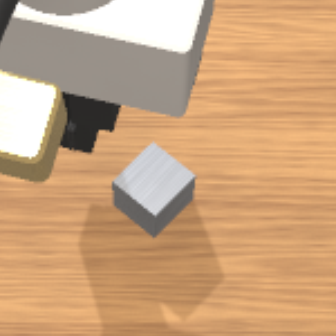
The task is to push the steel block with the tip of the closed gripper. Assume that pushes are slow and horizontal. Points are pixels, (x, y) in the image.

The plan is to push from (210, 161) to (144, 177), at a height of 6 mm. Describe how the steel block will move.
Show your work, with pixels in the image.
In the image, it goes mostly left.
The center of mass is at (153, 190). Projected to the push's height, it's at (153, 195).
The push's line passes above the center of mass.
Pushing left, above the center of mass, turns it counterclockwise.
Answer: It slides, and turns counterclockwise by about 30° (seen from above).
